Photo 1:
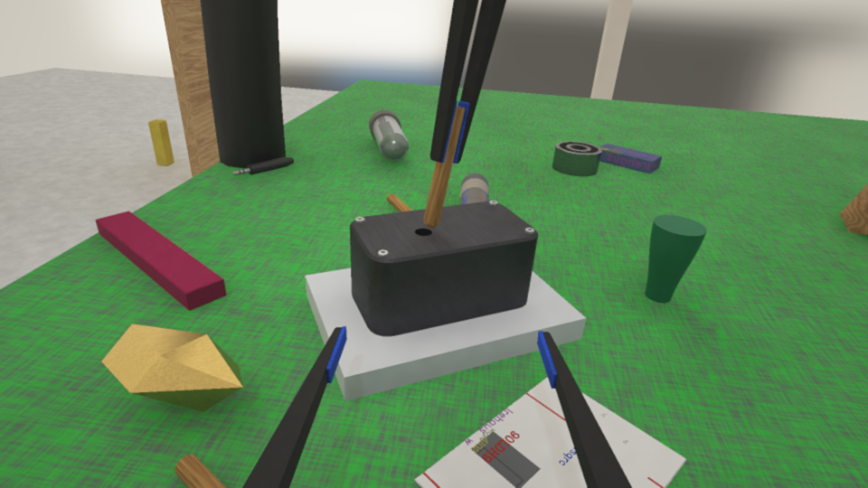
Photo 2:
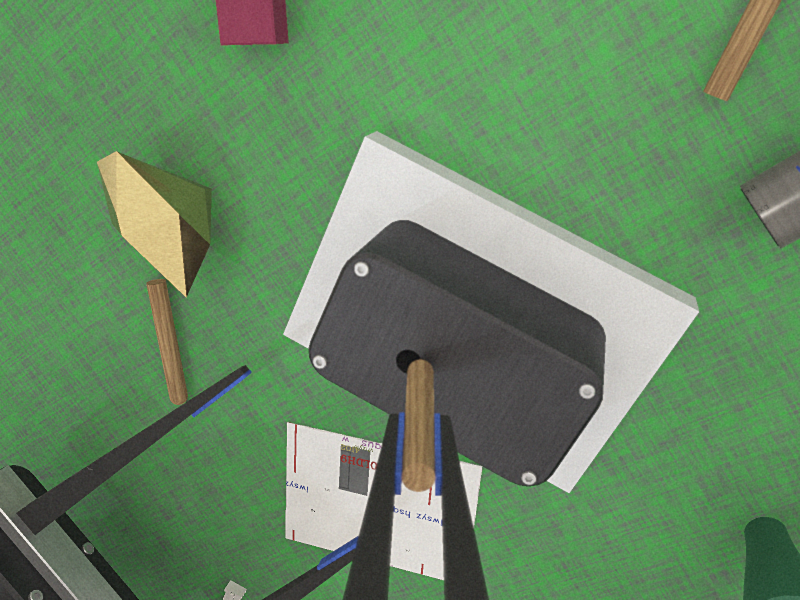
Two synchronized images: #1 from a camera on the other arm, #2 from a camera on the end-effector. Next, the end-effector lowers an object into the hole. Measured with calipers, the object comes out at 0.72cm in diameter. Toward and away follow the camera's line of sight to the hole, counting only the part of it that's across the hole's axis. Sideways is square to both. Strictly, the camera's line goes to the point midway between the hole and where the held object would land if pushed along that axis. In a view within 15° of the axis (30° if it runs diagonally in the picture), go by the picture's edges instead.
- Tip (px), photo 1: [430, 227]
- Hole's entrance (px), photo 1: [423, 232]
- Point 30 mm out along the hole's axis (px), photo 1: [426, 166]
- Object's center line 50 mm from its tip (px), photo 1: [455, 112]
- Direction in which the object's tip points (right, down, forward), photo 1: [-0.21, 0.94, 0.28]
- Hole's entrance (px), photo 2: [408, 361]
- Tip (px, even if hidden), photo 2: [420, 366]
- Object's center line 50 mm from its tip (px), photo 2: [418, 470]
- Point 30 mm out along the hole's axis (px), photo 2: [376, 414]
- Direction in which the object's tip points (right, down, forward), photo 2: [0.02, -0.35, 0.94]
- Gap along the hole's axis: 0.14 cm
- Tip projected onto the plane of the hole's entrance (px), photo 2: [421, 364]
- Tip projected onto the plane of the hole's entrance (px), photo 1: [429, 229]

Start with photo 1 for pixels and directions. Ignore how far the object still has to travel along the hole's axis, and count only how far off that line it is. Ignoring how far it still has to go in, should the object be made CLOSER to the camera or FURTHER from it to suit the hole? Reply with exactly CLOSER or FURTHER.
CLOSER

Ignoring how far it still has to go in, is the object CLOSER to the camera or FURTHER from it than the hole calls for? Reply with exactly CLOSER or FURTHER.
FURTHER

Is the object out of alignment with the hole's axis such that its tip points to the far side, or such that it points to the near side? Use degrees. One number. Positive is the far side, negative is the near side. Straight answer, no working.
-11

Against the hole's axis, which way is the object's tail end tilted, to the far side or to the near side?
Far side

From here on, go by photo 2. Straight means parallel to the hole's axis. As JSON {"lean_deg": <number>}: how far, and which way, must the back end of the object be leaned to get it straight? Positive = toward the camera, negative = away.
{"lean_deg": -7}

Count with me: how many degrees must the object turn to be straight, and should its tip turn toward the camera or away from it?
7 degrees, toward the camera.
